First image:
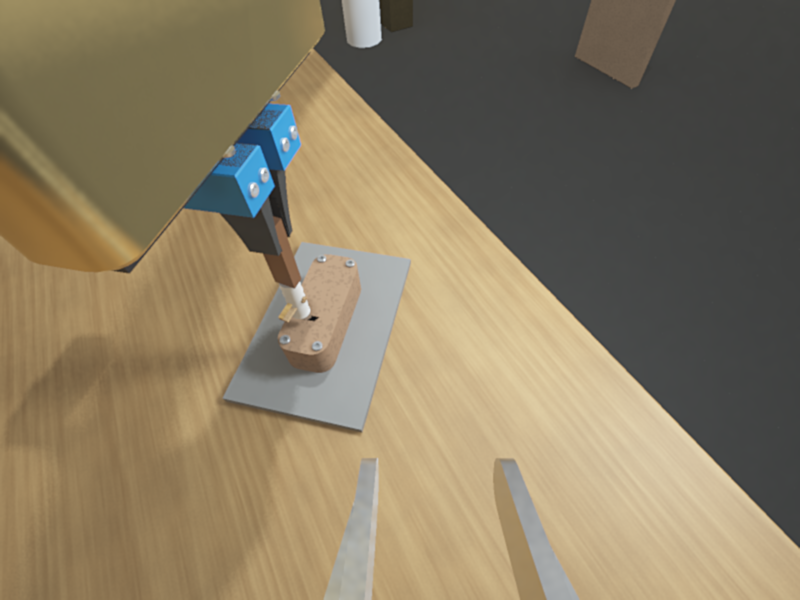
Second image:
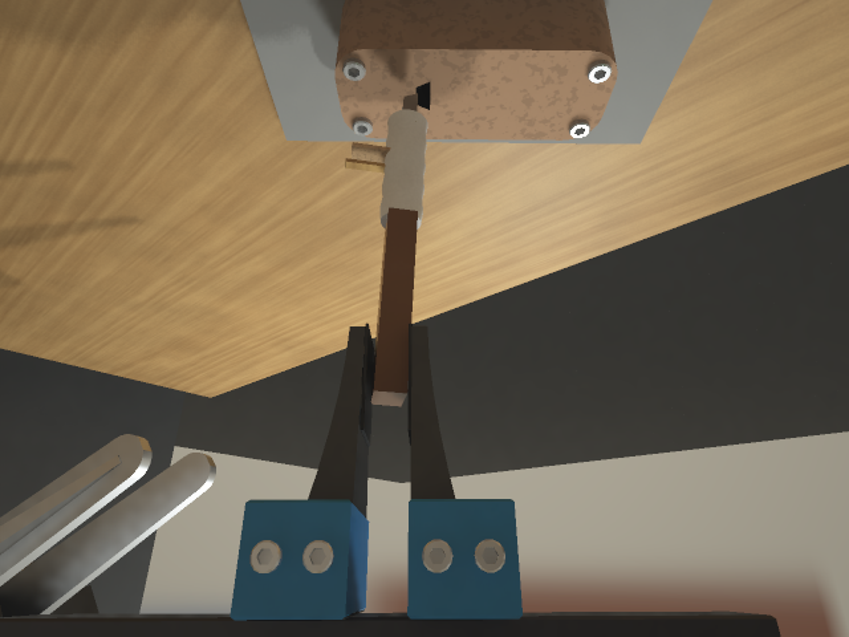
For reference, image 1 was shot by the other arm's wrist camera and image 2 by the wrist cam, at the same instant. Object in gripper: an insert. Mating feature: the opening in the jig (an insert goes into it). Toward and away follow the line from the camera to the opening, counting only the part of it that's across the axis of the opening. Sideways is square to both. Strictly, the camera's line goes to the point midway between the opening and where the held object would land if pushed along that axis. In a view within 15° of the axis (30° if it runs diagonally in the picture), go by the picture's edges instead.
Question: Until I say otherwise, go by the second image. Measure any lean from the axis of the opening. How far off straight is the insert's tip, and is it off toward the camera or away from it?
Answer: 2°, toward the camera
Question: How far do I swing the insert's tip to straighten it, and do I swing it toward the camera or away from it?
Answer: 2°, away from the camera
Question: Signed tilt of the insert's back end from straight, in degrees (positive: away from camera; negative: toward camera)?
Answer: +2°
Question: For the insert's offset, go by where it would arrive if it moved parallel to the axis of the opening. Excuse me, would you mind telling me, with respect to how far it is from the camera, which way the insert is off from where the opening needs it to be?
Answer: Too near the camera
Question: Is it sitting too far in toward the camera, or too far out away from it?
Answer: Too far in toward the camera
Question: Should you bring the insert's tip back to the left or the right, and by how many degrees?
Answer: The left, 2°
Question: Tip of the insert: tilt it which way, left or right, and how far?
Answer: 2° to the left
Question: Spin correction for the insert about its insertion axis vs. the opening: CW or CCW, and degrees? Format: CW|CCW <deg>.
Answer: CCW 9
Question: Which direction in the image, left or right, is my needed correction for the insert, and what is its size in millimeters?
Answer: Right, 3.7 mm
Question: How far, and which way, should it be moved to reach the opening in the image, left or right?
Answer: 3.7 mm right
